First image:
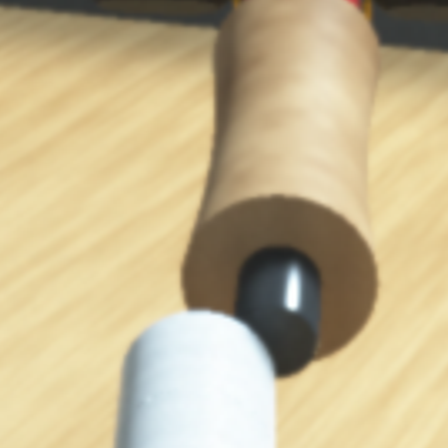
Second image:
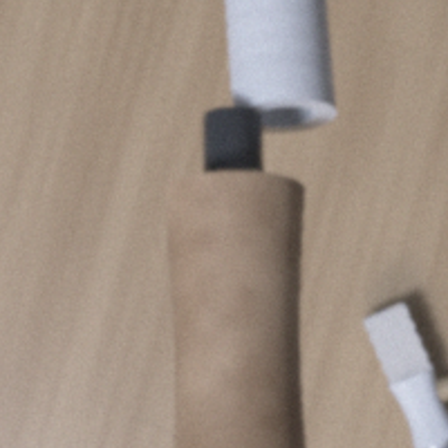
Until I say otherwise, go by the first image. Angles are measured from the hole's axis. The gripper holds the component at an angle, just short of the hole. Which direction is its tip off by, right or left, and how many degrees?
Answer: Left, 2 degrees

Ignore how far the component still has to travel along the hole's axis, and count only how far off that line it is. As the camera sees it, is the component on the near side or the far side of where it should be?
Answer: the near side

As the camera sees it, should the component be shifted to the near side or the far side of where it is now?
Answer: the far side

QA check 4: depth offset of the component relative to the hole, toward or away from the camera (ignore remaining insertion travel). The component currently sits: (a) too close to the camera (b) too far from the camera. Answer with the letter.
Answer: a

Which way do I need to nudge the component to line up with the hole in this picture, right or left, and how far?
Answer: Left, 4.8 mm

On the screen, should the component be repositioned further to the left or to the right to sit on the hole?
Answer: It should be repositioned further to the left.

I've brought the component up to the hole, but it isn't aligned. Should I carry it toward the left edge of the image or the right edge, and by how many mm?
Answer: The left edge, 4.8 mm
